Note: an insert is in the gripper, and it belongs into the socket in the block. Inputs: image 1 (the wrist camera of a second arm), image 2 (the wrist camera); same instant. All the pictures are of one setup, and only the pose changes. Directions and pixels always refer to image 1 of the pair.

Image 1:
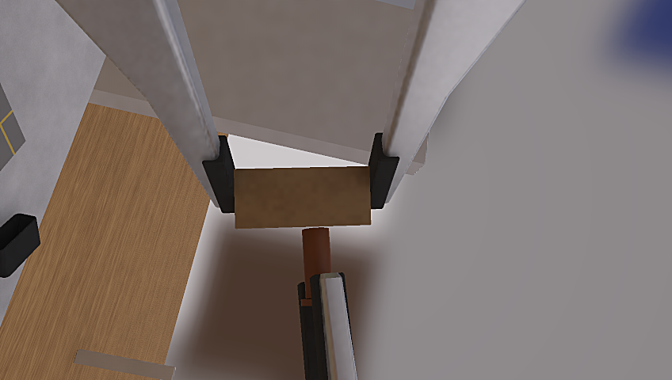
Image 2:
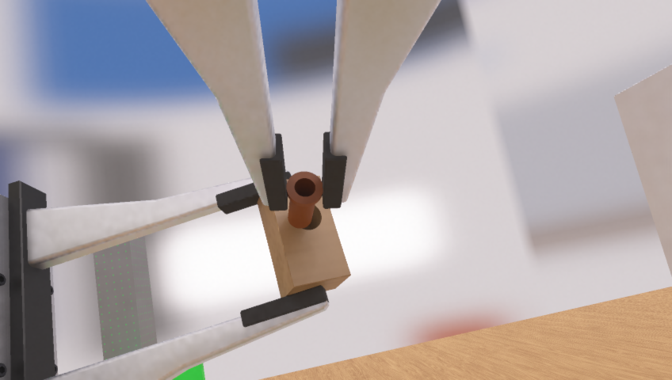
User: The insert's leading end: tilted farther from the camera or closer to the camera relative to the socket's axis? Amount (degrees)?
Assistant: farther, 11°
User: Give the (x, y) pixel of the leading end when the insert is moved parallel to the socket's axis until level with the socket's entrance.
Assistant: (315, 225)

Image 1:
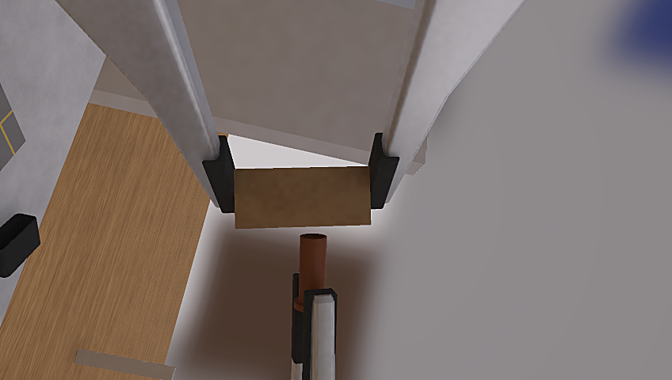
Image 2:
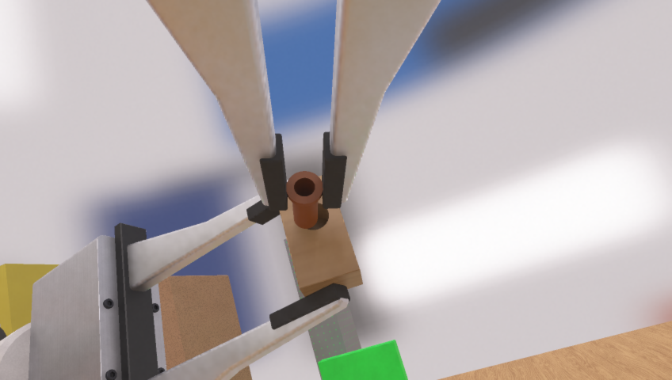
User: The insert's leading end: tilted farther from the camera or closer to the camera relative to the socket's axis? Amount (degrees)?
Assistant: closer, 8°
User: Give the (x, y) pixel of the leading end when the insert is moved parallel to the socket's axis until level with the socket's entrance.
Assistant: (313, 225)

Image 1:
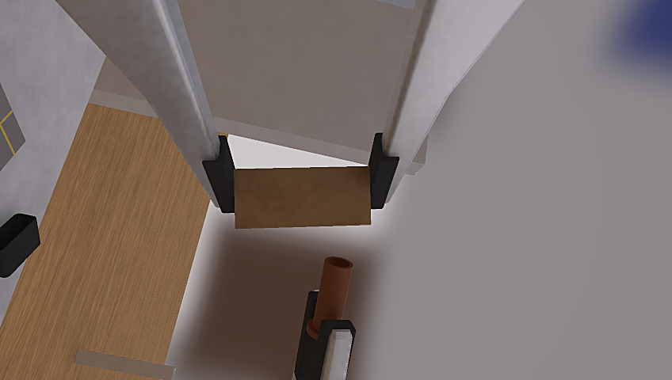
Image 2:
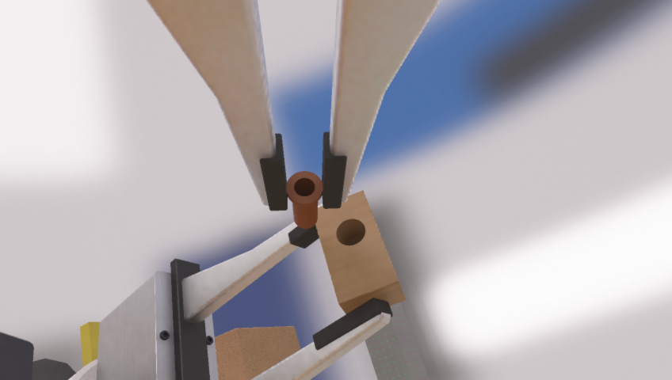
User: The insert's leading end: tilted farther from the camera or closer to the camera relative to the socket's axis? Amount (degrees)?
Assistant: closer, 15°
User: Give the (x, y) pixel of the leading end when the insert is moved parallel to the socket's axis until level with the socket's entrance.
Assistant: (337, 226)

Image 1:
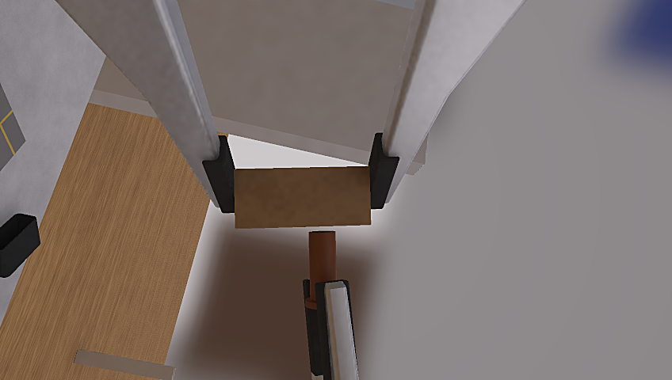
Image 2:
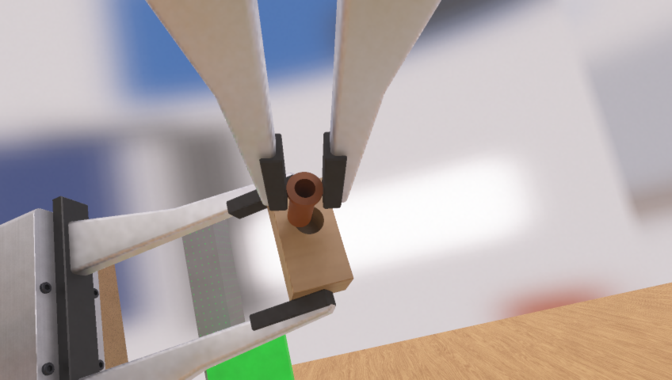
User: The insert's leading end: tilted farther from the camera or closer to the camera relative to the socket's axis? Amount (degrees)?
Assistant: 0°
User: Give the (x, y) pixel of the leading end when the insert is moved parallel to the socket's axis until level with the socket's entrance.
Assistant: (321, 225)
